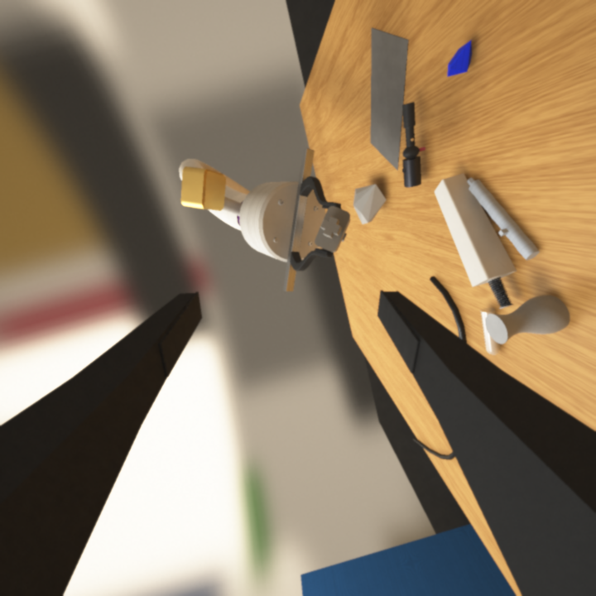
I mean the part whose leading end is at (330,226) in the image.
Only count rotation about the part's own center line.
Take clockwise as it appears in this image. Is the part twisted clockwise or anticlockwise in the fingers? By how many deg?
13.2° clockwise
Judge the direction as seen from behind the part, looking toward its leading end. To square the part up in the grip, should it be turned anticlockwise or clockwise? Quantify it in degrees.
13.2° clockwise
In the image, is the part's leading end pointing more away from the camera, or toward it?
toward
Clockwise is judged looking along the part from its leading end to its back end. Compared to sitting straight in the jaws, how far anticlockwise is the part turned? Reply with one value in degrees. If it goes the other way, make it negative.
-13.2
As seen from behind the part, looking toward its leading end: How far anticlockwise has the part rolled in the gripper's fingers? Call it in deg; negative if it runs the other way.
13.2
